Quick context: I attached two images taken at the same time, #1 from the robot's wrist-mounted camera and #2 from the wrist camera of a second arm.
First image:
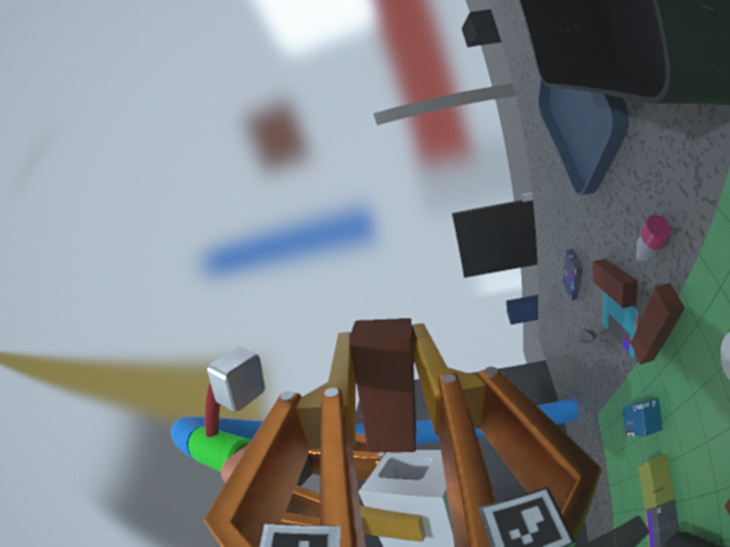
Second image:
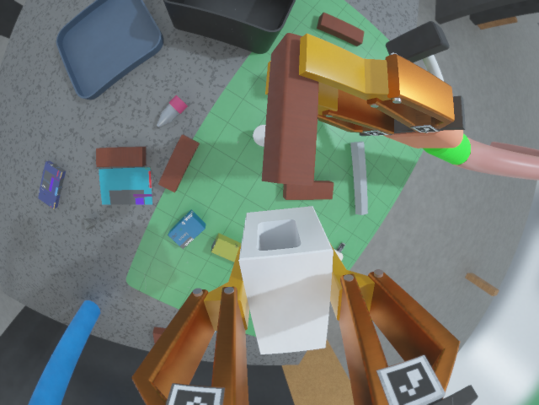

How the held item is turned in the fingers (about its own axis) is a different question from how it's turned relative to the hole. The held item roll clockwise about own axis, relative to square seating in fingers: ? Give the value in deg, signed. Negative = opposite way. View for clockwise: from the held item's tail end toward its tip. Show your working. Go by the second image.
Across its tip, its midline runs from (268, 182) to (302, 184)
Square in the fingers, that would run from (269, 182) to (300, 184)
So it's rolled about 10° clockwise
So: 10

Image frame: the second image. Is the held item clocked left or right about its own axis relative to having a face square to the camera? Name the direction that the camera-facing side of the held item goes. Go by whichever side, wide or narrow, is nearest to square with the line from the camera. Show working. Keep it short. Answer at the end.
Across its tip, its midline runs from (268, 182) to (302, 184)
Square to the camera, that would run from (267, 181) to (304, 184)
So it's rolled about 22° right
So: right

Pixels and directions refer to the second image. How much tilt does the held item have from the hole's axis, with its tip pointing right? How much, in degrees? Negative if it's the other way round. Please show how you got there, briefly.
Tip at (285, 183)
50 mm back along its center line: (291, 86)
If it were straight, that would be at (275, 78)
The difference has a component of 16.9 px right
At about 2.08 px/mm, that's 16.9 / 2.08 = 8.1 mm
Its tail end leans asin(8.1 / 50) = 9° that way, so its tip points left
So: -9

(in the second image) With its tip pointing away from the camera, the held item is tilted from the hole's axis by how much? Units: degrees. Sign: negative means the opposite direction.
-16

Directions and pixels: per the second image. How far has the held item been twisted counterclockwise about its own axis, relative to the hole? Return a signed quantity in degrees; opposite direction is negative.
17

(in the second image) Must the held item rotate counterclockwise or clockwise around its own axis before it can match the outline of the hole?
clockwise
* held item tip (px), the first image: (392, 440)
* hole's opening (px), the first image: (405, 467)
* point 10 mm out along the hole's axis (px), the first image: (401, 455)
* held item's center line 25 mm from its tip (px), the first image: (389, 409)
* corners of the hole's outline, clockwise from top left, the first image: (390, 456), (433, 457), (422, 480), (376, 477)
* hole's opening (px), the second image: (277, 233)
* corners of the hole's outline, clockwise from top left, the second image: (257, 222), (294, 218), (302, 246), (256, 251)
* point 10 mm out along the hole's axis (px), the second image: (275, 216)
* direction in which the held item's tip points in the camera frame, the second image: [-0.07, 0.99, 0.11]
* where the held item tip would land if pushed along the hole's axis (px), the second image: (289, 230)
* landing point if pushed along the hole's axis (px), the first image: (403, 474)
